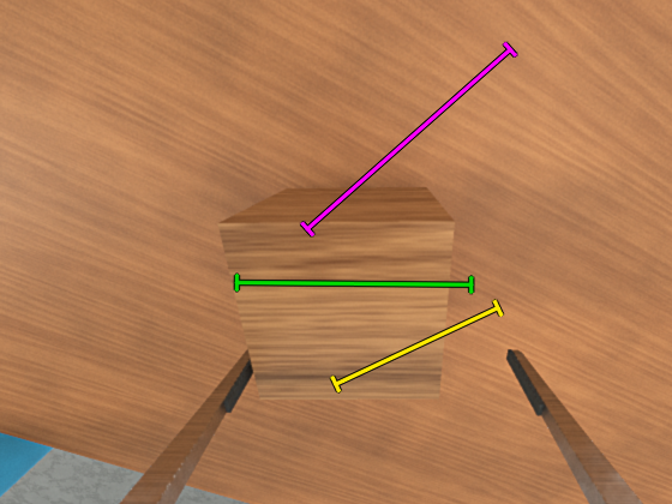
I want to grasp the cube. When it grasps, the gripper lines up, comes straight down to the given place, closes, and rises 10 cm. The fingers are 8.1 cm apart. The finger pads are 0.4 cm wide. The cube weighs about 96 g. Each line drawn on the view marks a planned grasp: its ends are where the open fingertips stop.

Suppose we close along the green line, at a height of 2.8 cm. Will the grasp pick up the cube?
Yes
